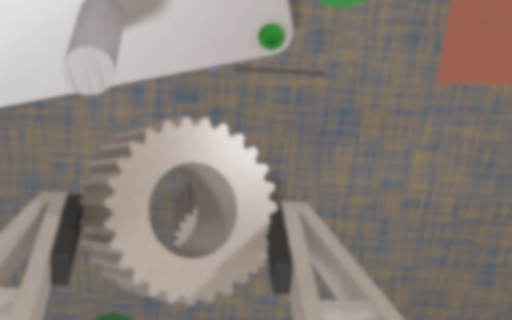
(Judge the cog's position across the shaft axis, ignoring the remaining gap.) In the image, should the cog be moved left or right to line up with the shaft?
Left

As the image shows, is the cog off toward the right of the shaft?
Yes

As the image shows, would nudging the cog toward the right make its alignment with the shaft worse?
Yes

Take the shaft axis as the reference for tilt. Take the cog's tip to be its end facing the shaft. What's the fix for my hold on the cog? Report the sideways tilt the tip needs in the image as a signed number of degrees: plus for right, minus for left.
16.1°

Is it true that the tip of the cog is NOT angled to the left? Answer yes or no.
no

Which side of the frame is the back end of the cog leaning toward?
Right

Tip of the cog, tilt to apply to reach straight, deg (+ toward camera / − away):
36.4°

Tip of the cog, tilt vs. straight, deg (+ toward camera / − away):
-36.4°

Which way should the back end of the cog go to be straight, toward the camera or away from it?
Away from the camera, by 36.4°.

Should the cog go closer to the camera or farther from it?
Farther
